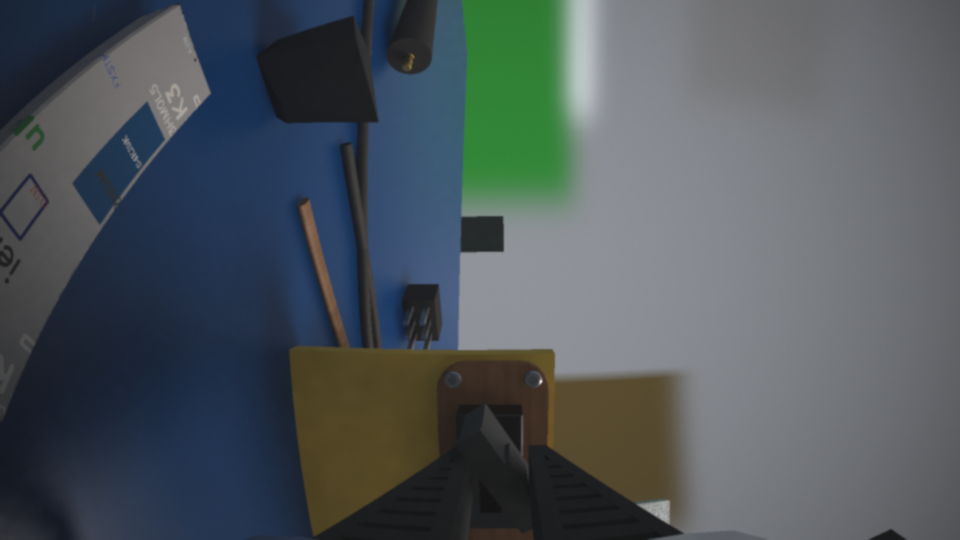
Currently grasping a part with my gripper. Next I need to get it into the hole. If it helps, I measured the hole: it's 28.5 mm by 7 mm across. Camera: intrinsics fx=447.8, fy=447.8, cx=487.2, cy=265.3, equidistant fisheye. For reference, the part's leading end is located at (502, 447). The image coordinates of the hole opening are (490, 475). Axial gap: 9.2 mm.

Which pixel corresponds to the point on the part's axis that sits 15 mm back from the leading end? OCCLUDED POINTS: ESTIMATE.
(502, 469)
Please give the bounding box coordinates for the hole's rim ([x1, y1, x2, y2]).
[478, 435, 501, 513]
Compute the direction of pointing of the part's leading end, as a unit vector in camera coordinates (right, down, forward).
[0.04, 0.01, 1.00]
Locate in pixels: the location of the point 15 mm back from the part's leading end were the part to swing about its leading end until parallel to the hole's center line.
(502, 470)
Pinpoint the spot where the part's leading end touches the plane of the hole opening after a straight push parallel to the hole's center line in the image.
(502, 435)
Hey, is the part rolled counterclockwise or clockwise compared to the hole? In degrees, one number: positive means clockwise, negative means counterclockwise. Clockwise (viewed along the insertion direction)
-32
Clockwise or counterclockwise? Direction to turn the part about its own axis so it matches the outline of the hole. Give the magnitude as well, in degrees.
Clockwise, 32°
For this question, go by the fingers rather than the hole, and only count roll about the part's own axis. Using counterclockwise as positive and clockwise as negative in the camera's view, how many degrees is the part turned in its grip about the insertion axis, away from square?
+31°
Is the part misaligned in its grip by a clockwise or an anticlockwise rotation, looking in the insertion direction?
Anticlockwise
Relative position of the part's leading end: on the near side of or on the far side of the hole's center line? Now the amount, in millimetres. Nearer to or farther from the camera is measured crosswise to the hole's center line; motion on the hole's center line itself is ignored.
Near side, 14 mm
